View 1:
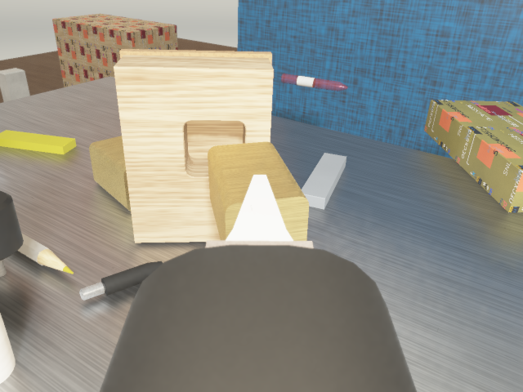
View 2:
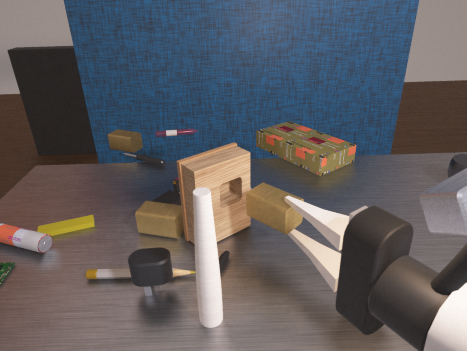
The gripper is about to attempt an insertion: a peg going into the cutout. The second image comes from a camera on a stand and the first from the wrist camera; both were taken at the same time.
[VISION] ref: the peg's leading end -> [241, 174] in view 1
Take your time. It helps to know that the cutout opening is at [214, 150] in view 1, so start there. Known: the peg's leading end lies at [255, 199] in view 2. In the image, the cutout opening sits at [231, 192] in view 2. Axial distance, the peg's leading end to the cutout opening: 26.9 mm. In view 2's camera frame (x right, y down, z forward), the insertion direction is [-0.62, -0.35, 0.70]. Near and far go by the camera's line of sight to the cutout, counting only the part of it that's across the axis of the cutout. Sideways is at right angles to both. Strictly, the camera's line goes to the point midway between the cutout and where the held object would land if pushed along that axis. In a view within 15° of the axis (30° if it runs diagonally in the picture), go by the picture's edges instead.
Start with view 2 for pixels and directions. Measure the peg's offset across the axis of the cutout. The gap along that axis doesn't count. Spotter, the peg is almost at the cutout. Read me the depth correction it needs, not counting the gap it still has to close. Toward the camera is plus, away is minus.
+9.4 mm
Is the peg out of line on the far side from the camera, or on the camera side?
On the far side from the camera, 9.4 mm.
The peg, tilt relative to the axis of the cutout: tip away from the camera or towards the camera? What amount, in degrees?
Towards, 6°
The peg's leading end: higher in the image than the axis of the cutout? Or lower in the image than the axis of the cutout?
Higher
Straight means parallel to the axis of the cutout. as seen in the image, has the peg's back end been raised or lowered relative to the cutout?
it's been raised.
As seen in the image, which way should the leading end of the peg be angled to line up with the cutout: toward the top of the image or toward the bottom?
top
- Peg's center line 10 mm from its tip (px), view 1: [246, 184]
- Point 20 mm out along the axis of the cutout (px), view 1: [214, 166]
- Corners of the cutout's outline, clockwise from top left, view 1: [183, 121], [245, 121], [244, 176], [185, 177]
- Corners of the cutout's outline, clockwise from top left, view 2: [219, 185], [241, 176], [242, 200], [220, 209]
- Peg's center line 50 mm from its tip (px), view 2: [294, 216]
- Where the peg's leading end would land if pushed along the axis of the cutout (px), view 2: [240, 189]
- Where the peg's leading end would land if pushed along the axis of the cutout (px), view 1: [239, 151]
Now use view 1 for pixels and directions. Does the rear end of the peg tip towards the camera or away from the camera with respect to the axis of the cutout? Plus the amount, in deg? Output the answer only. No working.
Away, 1°
